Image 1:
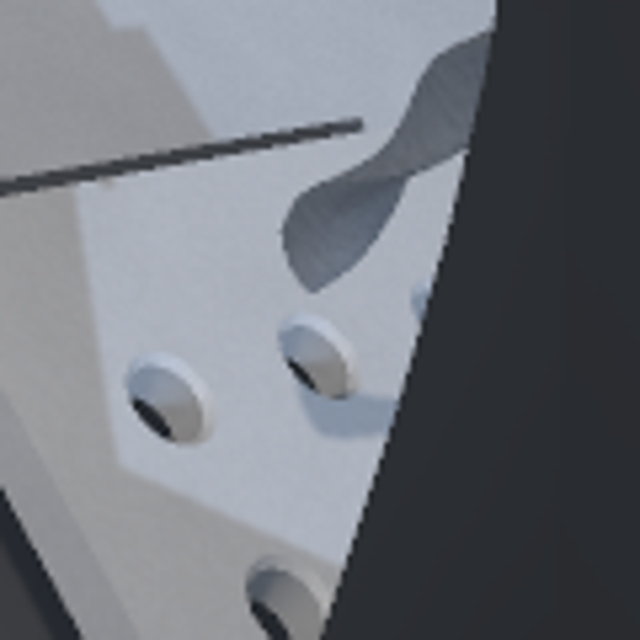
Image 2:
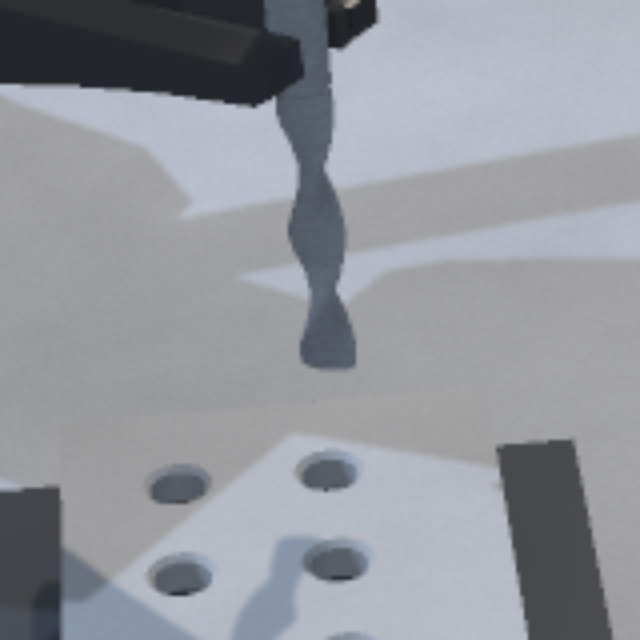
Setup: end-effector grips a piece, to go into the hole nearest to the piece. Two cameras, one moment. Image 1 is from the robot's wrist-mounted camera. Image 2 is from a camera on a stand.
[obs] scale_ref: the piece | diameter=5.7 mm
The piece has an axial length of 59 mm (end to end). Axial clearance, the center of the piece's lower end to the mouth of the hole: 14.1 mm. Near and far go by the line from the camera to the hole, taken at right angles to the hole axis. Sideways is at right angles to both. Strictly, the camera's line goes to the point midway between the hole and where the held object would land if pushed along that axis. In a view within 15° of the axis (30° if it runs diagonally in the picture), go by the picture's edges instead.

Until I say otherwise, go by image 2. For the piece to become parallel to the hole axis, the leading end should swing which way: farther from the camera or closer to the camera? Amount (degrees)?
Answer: 1° closer

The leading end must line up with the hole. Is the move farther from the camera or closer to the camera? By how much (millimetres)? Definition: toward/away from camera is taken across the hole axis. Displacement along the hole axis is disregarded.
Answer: 1 mm farther

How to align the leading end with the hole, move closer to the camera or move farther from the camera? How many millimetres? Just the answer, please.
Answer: 1 mm farther

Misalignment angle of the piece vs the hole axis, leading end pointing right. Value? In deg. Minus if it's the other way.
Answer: 1
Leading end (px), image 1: [299, 257]
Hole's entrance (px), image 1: [171, 398]
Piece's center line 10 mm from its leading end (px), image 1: [392, 164]
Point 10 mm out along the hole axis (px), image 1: [256, 309]
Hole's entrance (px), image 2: [329, 470]
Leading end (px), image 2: [329, 362]
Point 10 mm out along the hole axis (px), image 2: [322, 389]
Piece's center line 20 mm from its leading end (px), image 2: [313, 194]
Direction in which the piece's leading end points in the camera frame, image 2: [0.10, 0.83, 0.54]
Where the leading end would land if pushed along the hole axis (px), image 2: [338, 477]
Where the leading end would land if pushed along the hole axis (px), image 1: [179, 382]

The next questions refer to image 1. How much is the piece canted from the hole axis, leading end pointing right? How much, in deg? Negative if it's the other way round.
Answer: -1

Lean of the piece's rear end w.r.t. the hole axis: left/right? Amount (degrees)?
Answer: 1° right
